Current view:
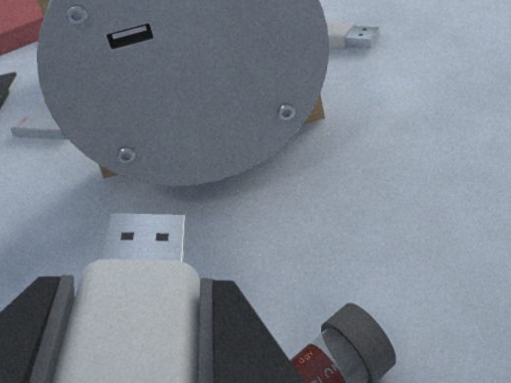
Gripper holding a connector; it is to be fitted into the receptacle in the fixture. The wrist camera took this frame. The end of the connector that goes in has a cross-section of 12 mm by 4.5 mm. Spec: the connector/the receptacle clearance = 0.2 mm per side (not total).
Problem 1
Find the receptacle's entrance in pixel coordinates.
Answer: x=130, y=36

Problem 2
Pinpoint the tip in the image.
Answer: x=148, y=224

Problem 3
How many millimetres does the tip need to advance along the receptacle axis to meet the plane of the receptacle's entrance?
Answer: 79.3 mm

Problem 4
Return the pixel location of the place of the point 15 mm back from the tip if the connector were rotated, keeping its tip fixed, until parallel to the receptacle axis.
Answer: x=150, y=297

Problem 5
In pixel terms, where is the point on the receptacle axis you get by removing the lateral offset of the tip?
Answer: x=129, y=230

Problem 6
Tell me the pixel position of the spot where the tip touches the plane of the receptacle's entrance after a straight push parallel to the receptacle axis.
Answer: x=140, y=32

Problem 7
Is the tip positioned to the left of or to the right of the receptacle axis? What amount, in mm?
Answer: 3.0 mm right

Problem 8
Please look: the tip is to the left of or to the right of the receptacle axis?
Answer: right

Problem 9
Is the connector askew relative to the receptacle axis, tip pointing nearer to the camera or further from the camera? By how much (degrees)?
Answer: 2 degrees further

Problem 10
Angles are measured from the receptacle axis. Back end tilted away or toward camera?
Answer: toward

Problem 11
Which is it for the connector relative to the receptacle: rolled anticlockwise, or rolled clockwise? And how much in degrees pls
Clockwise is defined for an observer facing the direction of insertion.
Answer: 15 degrees clockwise

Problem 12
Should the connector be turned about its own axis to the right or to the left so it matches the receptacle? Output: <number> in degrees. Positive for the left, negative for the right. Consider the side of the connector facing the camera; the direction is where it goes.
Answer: 15

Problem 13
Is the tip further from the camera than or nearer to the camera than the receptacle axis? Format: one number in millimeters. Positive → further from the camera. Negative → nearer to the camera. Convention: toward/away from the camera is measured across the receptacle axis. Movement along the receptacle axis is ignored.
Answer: -1.0

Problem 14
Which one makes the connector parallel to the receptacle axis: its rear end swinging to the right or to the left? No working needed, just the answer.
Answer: right
